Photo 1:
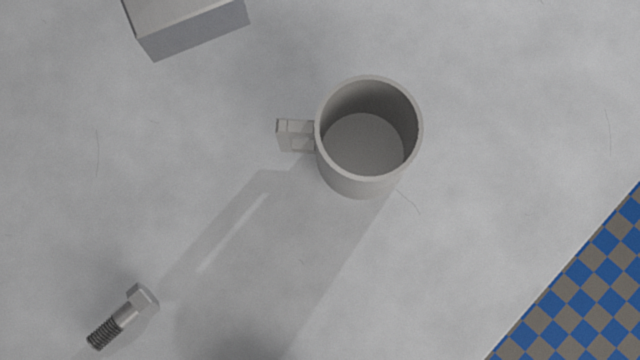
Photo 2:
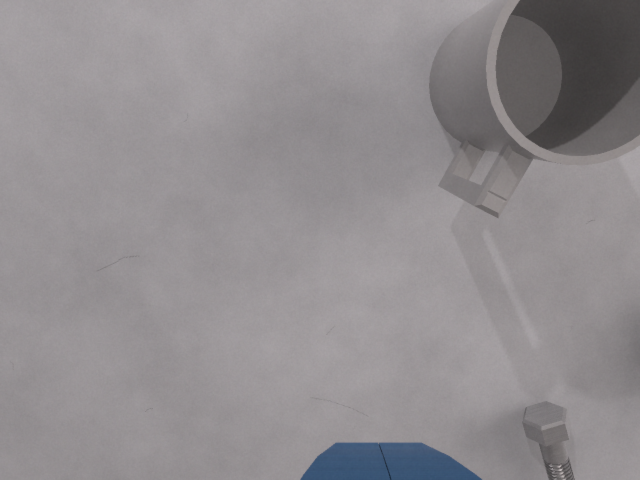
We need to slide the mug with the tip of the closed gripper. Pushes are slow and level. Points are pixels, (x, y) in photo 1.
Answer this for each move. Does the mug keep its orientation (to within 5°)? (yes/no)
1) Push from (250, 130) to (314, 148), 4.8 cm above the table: no
